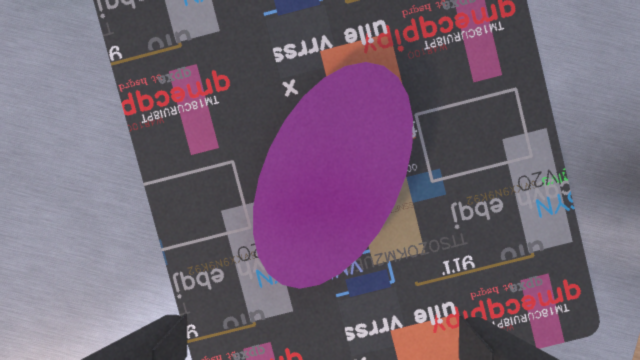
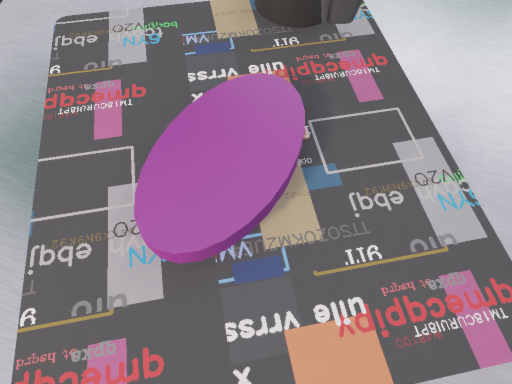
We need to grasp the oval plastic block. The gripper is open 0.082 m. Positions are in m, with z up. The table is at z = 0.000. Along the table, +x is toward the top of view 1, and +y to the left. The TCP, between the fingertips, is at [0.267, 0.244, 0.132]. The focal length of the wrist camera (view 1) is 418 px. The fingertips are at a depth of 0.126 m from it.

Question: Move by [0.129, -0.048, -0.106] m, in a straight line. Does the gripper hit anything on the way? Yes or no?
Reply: No
